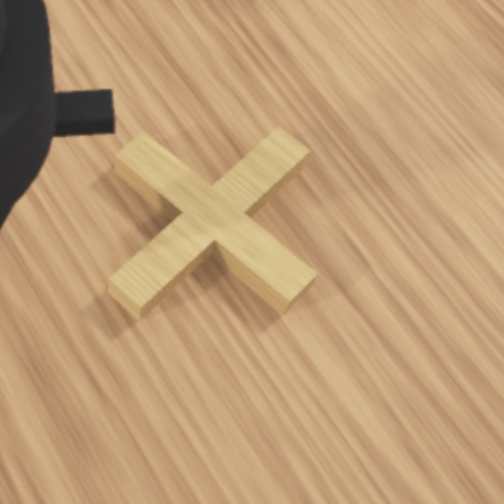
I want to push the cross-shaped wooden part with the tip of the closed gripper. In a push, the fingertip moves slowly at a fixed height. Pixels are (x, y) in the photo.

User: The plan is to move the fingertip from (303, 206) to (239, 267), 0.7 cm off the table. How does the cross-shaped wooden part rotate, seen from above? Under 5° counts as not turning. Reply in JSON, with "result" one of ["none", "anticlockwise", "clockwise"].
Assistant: {"result": "clockwise"}
